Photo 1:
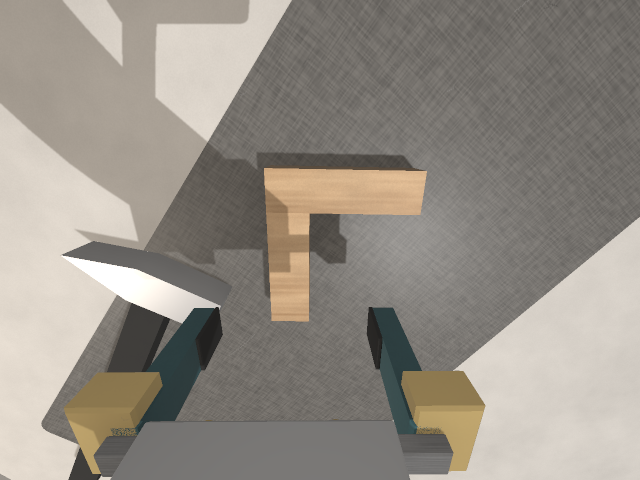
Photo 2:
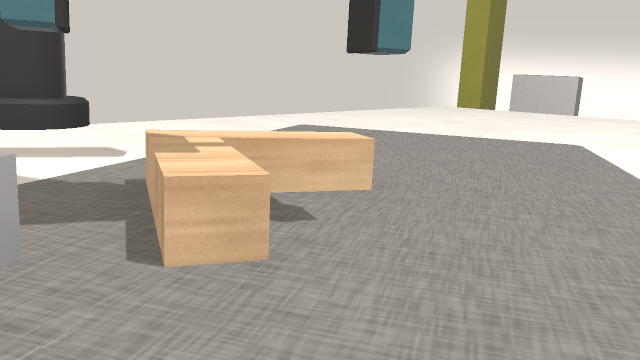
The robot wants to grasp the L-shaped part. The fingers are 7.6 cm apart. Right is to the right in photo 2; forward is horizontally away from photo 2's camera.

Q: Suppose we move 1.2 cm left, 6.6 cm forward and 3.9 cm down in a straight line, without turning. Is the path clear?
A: No.
